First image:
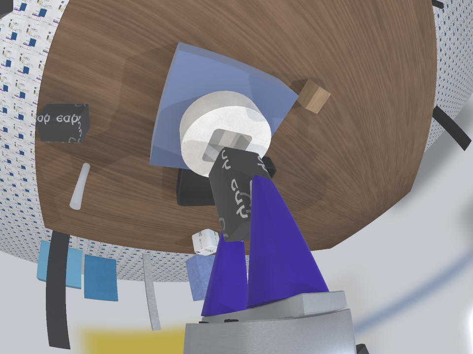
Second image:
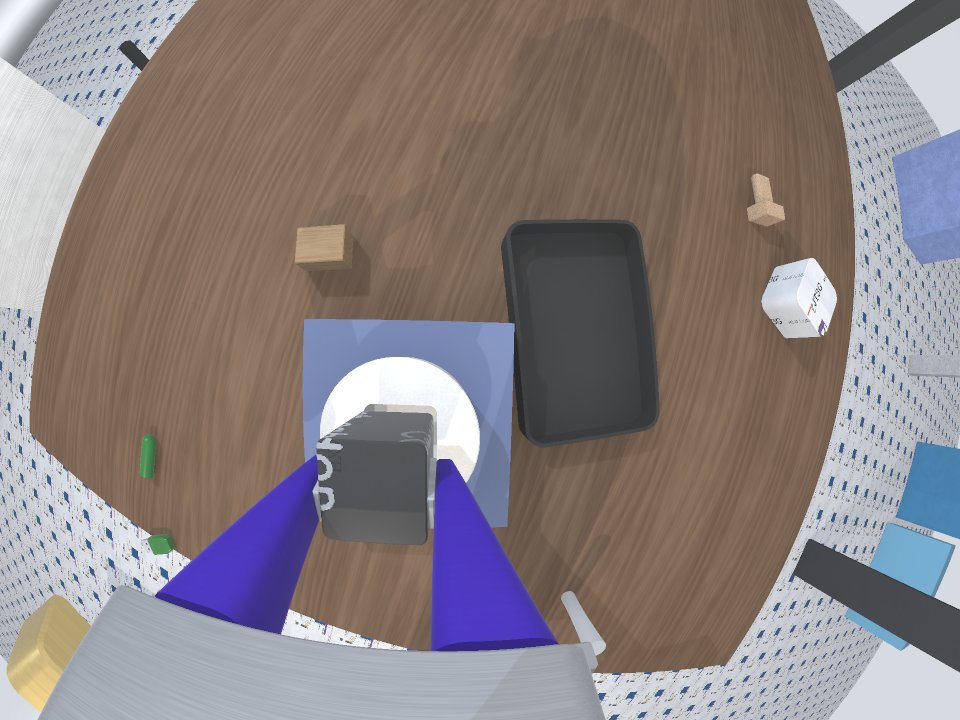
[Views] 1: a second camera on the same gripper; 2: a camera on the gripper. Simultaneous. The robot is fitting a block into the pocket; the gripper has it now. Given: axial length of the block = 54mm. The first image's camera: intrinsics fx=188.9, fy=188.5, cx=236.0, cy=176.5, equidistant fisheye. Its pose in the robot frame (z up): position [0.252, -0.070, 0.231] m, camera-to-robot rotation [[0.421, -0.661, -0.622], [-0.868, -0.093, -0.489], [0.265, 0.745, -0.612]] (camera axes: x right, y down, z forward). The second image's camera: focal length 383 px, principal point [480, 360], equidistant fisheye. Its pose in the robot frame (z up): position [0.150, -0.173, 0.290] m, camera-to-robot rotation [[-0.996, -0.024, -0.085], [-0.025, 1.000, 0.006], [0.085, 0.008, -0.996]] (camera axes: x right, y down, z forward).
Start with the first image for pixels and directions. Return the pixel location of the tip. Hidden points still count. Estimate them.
[233, 164]
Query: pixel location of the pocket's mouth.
[226, 148]
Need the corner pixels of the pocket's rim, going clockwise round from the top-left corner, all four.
[215, 127], [253, 136], [236, 165], [200, 160]
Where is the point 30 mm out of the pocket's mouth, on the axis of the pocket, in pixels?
[236, 176]
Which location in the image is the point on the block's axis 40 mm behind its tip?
[249, 210]
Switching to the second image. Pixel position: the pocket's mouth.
[400, 441]
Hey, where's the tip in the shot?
[396, 448]
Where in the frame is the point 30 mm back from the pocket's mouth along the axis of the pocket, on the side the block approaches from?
[390, 458]
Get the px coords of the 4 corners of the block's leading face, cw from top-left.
[360, 411], [432, 414], [432, 484], [362, 481]
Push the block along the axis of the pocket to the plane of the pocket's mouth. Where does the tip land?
[401, 439]
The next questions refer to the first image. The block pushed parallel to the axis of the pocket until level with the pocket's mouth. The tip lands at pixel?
[227, 149]
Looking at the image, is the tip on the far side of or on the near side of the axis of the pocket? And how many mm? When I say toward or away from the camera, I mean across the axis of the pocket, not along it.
Far side, 1 mm
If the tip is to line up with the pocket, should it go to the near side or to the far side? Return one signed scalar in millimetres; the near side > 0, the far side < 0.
1
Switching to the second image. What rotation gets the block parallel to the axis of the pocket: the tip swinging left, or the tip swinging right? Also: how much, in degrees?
0°
